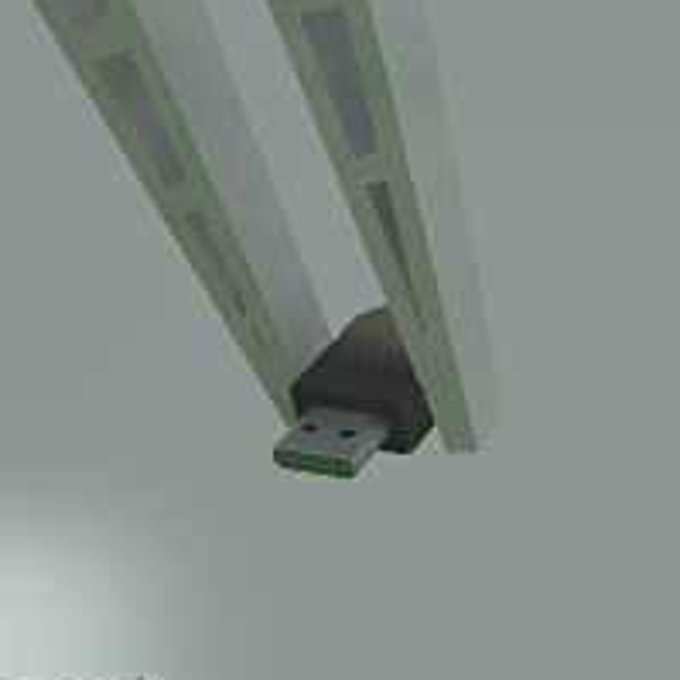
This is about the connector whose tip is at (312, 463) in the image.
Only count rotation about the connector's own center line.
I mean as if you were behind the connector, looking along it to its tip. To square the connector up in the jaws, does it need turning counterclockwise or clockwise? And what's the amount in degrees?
13° clockwise

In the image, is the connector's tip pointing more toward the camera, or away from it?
toward

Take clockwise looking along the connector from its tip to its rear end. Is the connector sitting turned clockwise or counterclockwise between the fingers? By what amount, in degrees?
13° clockwise
